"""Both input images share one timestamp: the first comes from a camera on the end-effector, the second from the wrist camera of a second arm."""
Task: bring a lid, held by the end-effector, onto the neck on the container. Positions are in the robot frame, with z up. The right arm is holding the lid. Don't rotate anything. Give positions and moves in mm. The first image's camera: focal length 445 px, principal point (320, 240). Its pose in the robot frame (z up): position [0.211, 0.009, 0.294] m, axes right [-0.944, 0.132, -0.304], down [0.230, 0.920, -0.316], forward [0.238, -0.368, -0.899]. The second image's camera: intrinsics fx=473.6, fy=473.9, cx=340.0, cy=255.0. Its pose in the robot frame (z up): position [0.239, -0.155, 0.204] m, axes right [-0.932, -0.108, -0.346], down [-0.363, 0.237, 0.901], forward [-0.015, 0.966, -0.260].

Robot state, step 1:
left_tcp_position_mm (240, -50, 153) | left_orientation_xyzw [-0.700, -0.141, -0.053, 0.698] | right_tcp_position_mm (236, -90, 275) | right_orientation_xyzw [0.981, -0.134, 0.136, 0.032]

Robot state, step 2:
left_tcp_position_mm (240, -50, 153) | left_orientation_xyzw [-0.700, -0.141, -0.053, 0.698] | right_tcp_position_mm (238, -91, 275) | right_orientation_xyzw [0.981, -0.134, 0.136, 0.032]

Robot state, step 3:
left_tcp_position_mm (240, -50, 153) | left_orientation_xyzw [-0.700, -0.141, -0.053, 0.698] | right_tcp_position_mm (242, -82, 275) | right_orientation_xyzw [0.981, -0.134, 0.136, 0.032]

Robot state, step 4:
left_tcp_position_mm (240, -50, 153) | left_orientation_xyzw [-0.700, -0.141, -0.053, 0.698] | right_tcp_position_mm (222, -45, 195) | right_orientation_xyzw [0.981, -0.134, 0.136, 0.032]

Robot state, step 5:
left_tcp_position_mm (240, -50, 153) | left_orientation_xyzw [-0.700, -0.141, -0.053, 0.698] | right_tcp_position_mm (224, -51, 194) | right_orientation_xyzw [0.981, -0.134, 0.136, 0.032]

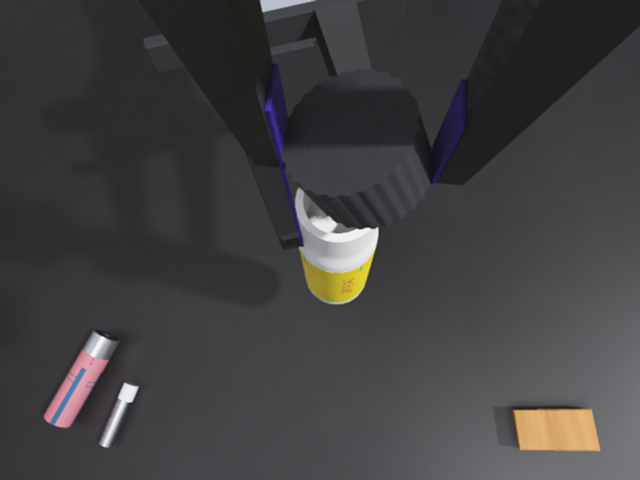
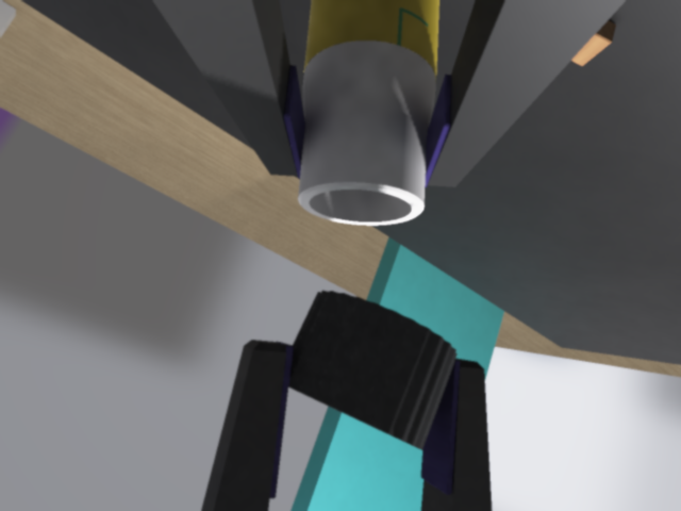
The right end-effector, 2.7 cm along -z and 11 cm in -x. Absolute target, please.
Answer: (114, -51, 167)
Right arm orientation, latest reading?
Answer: [0.981, -0.134, 0.136, 0.032]
